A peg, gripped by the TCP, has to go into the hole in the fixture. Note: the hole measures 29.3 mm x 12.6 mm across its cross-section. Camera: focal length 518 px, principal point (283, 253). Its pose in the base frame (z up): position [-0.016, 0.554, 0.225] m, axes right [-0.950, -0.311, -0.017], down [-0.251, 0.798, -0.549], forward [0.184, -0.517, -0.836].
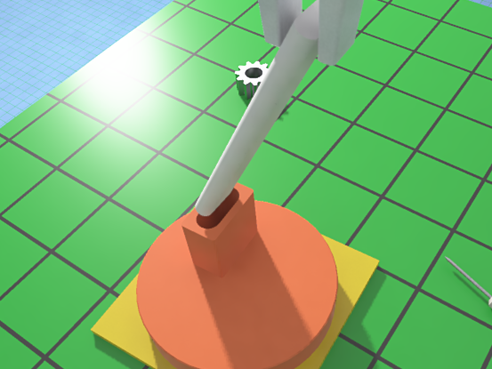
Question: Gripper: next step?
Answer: Tilt the peg's top 22° left and 14° away from the camera, pivoting on its tip. Shift the peg 4.2 mm towards the camera. Then guide it straight in.
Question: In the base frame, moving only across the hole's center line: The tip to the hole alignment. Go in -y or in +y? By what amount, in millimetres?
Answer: +y, 3.0 mm
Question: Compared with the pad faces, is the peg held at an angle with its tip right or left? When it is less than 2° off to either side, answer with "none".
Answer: Left
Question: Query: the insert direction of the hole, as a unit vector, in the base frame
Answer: [0.00, 0.00, -1.00]
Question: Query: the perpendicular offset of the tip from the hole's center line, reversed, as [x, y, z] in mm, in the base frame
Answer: [-3.2, 3.0, 0.0]
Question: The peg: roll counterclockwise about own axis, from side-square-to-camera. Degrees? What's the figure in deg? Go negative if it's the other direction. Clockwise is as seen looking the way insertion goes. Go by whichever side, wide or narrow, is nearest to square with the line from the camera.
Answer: -10
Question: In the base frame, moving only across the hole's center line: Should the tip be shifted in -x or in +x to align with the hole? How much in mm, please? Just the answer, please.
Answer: -x, 3.2 mm
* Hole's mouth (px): (218, 207)
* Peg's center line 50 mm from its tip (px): (246, 141)
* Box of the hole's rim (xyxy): [196, 186, 239, 228]
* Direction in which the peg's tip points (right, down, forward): [-0.39, 0.39, 0.83]
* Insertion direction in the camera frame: [0.02, 0.55, 0.84]
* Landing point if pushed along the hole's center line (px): (214, 201)
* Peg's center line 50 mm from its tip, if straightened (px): (198, 122)
